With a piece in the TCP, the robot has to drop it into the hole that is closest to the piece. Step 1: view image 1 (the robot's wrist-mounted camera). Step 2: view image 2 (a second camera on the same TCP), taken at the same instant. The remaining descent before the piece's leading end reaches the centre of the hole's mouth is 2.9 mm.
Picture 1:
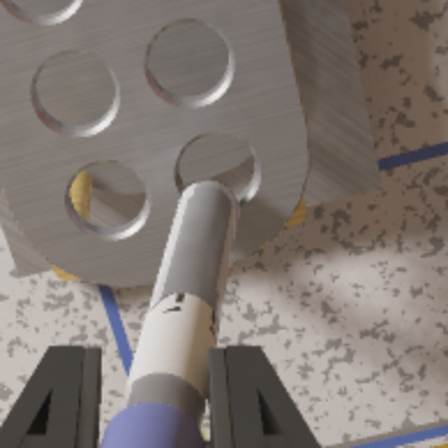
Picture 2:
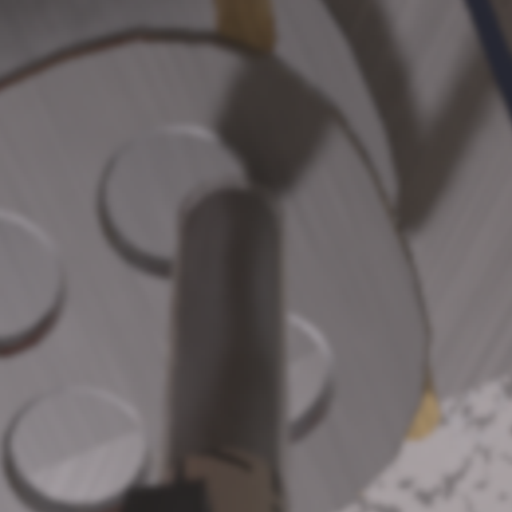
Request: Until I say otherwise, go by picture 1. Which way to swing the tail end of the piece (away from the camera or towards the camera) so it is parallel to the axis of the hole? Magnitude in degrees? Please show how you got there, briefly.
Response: If it were straight, the piece would be seen about 23° from end-on
It's seen about 20° from end-on
Its tail end leans 23 - 20 = 3° towards the camera, so its tip points away from the camera
Answer: away, 3°

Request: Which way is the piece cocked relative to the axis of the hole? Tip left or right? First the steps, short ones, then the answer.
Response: Tip at (209, 207)
50 mm back along its center line: (176, 352)
If it were straight, that would be at (223, 372)
The difference has a component of 45.1 px left
At about 8.39 px/mm, that's 45.1 / 8.39 = 5.4 mm
Its tail end leans asin(5.4 / 50) = 6° that way, so its tip points right
Answer: right

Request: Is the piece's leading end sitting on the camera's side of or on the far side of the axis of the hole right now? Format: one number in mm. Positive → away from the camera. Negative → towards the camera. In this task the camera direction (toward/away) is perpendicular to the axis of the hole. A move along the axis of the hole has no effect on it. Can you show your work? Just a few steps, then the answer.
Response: Picture 1: tip at (209, 207), hole at (217, 172)
Picture 2: tip at (231, 222), hole at (176, 203)
Let g be the gap along the axis, d the offset away from picture 1's camera, and s the offset to the right in picture 1
s ≈ -1.7 mm
In picture 1 it looks 4.9 mm out along the axis: 0.37 g + 0.93 d + 0.01 s = 4.9
In picture 2 it looks 1.4 mm out along the axis: 0.32 g - 0.26 d - 0.91 s = 1.4
Solving: g = 2.9 mm, d = 4.1 mm
Answer: 4.1

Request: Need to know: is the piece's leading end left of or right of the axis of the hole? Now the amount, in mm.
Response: left, 1.7 mm

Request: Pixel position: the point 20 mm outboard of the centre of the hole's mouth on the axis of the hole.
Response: (223, 226)

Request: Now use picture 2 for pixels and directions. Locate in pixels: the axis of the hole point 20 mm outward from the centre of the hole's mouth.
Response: (175, 291)

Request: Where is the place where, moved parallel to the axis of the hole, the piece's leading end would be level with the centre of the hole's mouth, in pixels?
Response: (230, 210)

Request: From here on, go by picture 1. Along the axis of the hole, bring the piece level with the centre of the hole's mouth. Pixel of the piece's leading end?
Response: (208, 199)
